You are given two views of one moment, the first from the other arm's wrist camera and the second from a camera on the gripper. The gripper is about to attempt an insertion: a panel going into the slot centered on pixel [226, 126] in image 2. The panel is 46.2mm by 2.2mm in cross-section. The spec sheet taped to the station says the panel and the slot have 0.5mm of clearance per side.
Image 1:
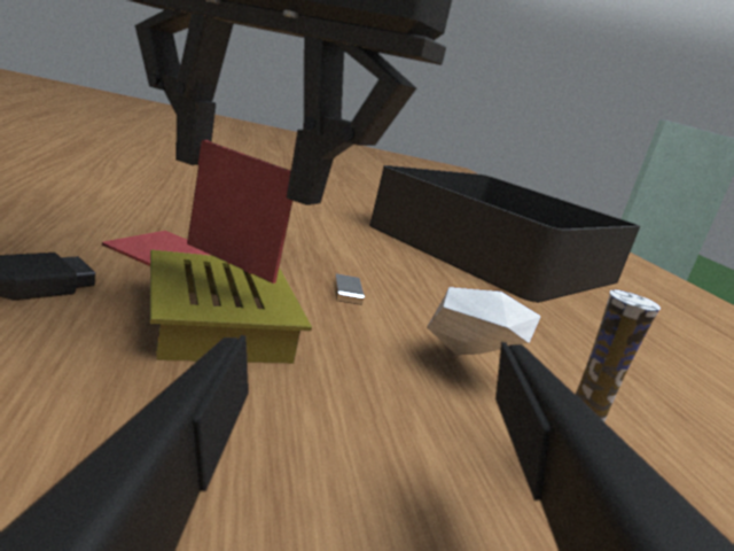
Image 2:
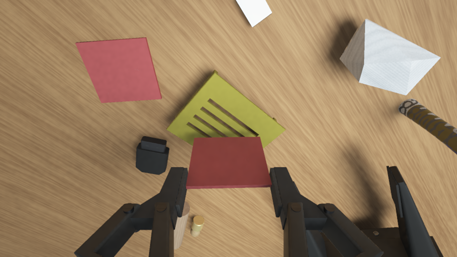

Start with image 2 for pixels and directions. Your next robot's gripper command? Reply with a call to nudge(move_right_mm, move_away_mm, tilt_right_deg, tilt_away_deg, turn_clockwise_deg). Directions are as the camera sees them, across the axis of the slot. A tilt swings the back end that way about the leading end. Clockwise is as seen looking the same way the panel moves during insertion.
nudge(-0.1, -3.7, -1, 0, 41)
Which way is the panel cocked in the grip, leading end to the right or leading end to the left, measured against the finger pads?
Left
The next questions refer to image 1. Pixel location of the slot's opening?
[232, 283]
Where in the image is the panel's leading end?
[229, 263]
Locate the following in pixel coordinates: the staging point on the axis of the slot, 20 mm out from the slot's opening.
[239, 238]
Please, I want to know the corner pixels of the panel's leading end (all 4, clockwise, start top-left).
[186, 244], [190, 243], [276, 283], [272, 284]
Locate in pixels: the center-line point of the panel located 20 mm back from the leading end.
[237, 216]
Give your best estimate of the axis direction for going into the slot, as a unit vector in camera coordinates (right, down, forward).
[-0.22, 0.92, 0.32]
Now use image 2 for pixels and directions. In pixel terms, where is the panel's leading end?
[227, 138]
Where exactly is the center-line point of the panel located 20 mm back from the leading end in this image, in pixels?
[227, 157]
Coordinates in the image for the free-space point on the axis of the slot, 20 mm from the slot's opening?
[227, 143]
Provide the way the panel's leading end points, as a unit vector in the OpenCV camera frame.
[-0.03, -0.55, 0.84]
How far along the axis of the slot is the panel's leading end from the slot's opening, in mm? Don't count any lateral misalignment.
9.9 mm
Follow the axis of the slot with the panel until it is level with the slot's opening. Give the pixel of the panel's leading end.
[227, 130]
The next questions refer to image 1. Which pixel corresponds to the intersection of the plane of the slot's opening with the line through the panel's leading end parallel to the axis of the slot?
[226, 285]
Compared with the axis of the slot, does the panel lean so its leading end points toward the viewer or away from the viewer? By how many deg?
0 deg
